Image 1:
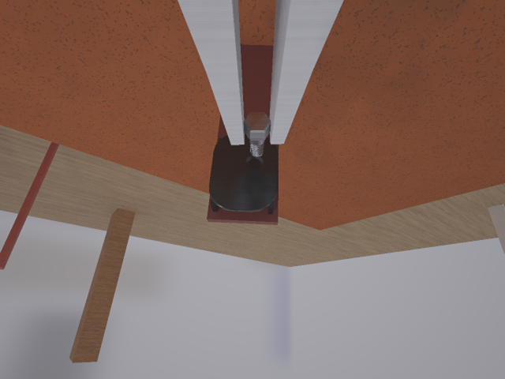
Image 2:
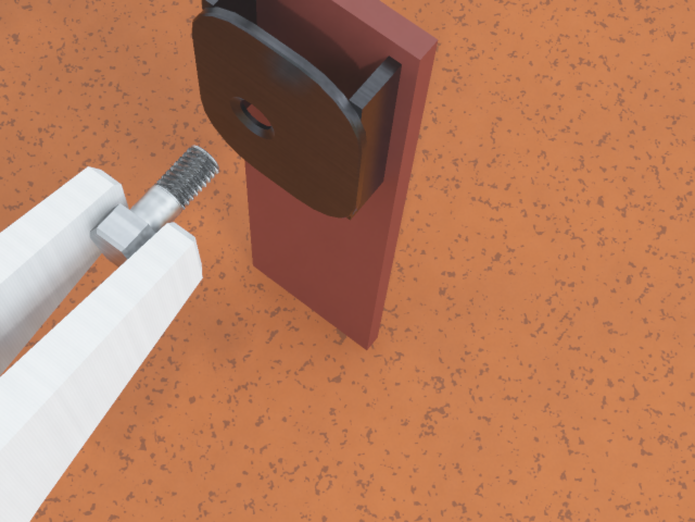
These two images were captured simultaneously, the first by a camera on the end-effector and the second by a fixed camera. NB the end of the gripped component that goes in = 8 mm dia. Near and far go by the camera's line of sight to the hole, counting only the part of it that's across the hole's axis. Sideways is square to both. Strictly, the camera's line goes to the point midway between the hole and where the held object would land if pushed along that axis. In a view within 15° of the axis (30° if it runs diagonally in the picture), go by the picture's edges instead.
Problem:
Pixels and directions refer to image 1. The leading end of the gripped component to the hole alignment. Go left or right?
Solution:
Left

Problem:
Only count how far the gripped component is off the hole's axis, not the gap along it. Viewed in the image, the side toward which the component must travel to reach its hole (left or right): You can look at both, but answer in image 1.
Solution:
Left

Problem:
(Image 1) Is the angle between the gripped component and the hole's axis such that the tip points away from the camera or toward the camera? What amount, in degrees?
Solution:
Away, 1 degree

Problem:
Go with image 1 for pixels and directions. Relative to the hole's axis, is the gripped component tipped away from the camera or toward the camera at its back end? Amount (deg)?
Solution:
Toward, 1 degree
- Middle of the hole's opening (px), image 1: (254, 163)
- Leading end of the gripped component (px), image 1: (256, 151)
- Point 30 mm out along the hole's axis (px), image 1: (254, 133)
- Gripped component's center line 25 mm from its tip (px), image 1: (257, 124)
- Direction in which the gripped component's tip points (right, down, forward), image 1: [0.01, 0.41, 0.91]
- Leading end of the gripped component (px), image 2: (205, 158)
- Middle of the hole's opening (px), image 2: (252, 118)
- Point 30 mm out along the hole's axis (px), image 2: (155, 223)
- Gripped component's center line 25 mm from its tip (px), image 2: (122, 246)
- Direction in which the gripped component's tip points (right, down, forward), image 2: [0.61, -0.71, 0.35]
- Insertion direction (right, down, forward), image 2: [0.61, -0.72, 0.33]
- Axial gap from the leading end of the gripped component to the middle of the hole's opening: 12.9 mm
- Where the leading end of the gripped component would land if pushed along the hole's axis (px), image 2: (246, 114)
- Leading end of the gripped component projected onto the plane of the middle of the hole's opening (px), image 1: (256, 163)

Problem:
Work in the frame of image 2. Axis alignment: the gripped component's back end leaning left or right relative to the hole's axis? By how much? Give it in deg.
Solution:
0 degrees

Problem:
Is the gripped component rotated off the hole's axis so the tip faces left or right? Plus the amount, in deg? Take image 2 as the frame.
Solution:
0 degrees
